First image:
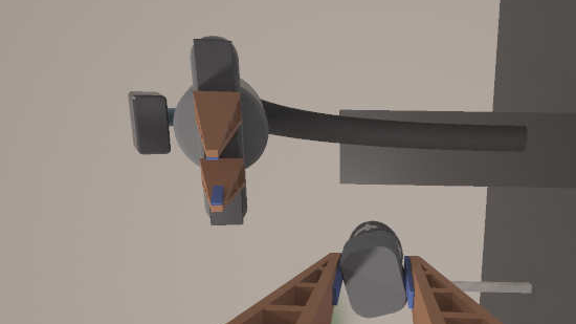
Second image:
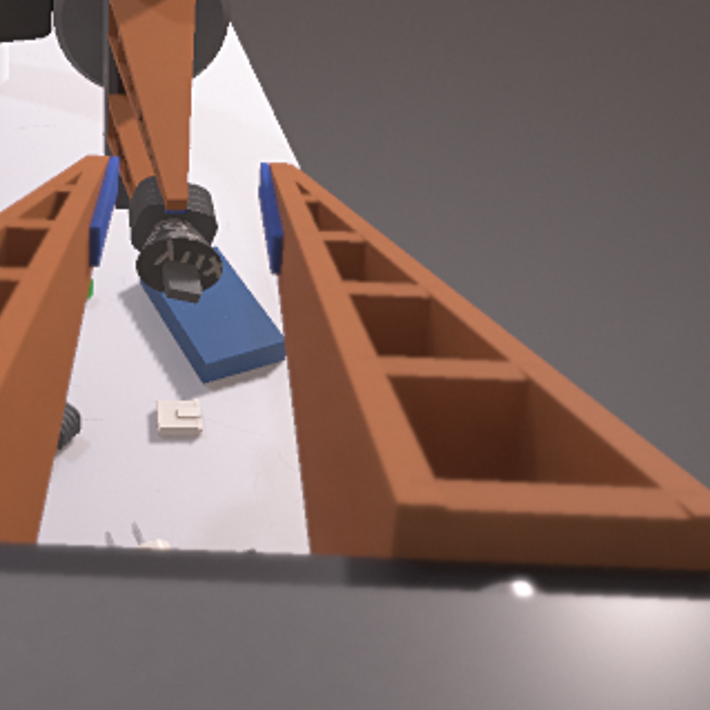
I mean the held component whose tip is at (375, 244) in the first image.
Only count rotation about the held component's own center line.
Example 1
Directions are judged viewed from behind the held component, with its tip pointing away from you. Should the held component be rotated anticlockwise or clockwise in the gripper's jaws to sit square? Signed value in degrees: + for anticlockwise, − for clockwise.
-17
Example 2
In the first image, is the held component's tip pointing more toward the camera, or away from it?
Away
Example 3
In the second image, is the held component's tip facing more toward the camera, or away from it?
Toward
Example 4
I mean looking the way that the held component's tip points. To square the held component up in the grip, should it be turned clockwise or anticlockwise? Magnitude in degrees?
Clockwise, 17°
